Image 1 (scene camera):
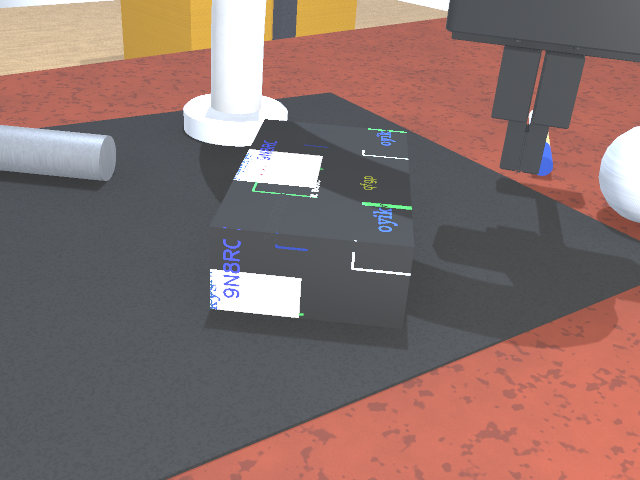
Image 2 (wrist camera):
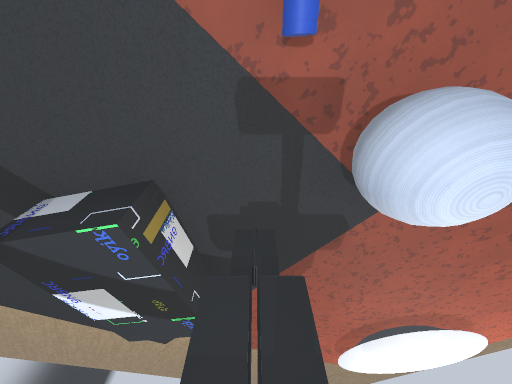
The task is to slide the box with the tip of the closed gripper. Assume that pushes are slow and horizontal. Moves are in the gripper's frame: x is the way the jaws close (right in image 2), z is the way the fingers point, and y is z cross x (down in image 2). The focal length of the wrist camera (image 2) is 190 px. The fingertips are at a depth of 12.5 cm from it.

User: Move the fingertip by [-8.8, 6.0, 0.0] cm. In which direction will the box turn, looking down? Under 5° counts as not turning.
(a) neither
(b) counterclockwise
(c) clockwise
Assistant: a

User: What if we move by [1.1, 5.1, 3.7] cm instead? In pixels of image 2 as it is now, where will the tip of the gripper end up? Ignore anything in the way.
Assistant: [266, 242]

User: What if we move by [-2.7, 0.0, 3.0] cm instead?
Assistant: [219, 207]

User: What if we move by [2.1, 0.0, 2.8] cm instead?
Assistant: [281, 209]

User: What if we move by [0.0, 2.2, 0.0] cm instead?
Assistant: [254, 258]

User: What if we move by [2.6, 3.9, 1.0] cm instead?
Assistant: [286, 260]
